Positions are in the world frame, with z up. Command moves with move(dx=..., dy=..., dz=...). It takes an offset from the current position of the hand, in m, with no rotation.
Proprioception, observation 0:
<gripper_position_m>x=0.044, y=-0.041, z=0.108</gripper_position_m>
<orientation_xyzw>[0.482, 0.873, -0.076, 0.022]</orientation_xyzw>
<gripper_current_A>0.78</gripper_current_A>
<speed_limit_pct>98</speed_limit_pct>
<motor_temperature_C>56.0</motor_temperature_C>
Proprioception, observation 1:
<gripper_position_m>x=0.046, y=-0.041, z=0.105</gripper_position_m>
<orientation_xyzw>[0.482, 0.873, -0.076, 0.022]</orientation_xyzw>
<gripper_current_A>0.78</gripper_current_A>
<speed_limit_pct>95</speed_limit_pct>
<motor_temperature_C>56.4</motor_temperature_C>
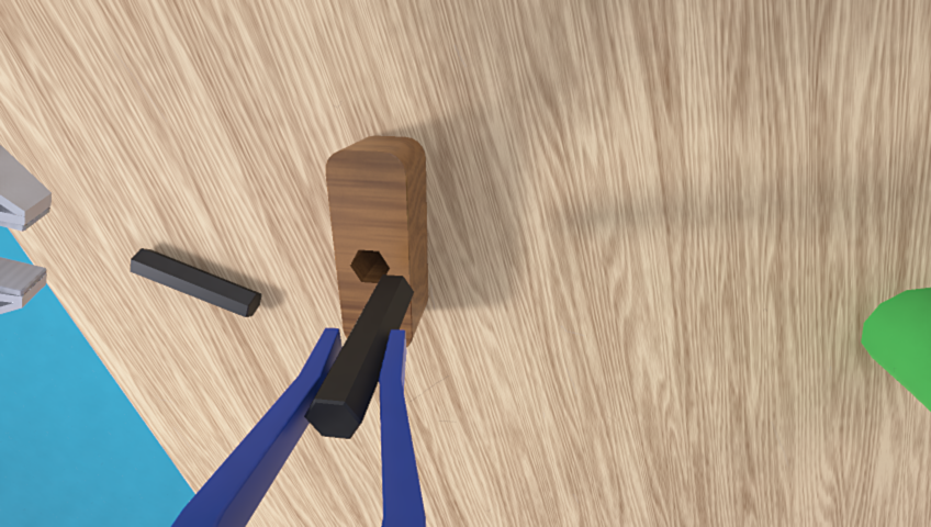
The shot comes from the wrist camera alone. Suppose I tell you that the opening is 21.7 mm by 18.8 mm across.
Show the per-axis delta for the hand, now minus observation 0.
x=0.002, y=0.000, z=-0.003
